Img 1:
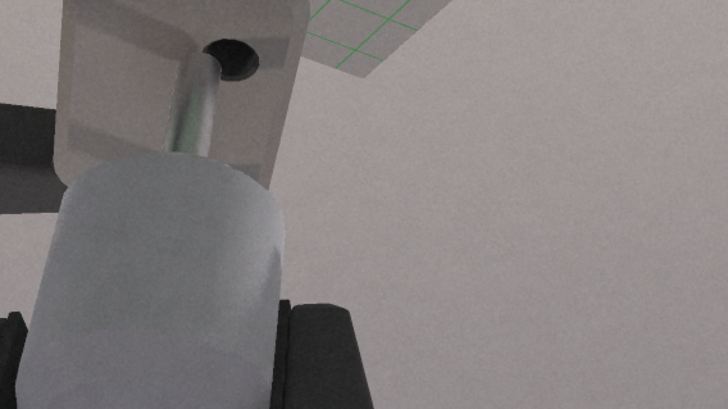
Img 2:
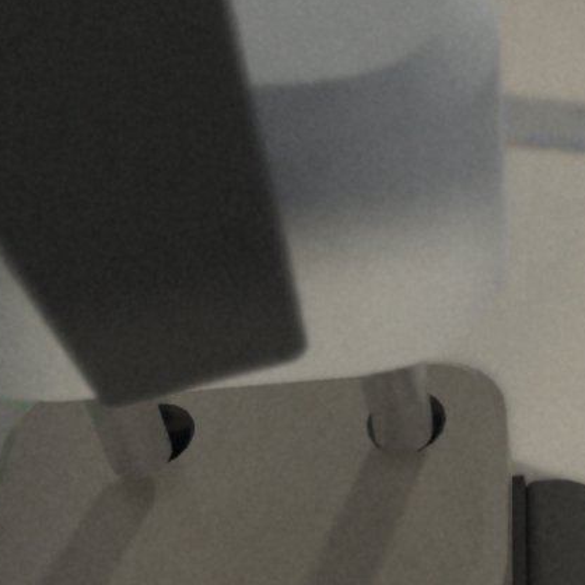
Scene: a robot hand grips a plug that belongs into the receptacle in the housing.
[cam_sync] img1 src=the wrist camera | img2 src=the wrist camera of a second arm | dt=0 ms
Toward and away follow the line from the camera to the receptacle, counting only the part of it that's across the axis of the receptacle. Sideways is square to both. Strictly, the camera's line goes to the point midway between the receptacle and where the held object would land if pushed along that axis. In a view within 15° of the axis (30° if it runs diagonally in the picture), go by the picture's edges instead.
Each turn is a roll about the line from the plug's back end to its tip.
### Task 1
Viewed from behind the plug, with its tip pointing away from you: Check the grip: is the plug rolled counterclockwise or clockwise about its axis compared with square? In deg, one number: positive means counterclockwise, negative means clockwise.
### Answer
-12
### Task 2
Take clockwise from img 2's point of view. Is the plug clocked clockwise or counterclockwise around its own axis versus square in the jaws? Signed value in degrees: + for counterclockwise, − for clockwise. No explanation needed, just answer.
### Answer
-12
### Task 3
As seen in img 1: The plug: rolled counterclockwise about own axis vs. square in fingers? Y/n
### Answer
no
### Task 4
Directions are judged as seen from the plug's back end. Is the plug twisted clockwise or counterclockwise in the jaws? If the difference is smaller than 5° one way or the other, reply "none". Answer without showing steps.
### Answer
clockwise
